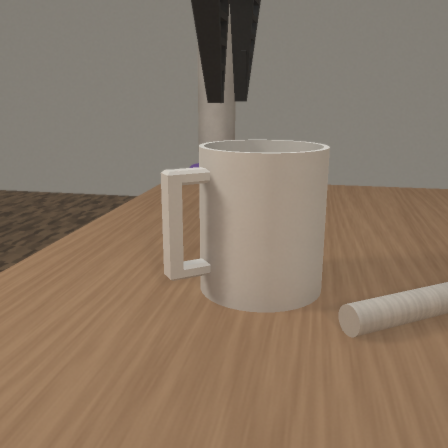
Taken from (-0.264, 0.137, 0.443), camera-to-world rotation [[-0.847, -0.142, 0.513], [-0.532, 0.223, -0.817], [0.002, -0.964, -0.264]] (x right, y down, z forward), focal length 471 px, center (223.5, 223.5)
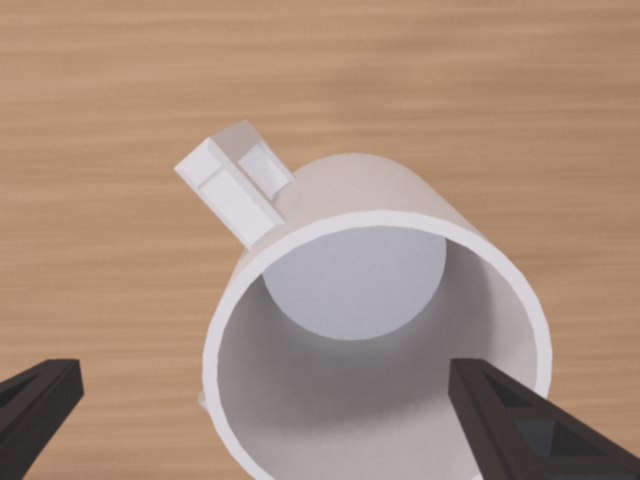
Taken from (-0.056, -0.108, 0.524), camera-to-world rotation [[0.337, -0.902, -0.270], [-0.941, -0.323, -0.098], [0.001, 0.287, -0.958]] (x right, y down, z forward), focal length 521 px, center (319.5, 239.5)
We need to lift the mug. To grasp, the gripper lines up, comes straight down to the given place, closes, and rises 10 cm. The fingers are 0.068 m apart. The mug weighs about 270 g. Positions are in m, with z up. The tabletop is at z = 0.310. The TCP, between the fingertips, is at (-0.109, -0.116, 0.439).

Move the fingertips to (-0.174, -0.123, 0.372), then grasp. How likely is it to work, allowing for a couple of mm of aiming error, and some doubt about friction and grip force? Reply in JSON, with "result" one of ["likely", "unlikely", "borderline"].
{"result": "unlikely"}
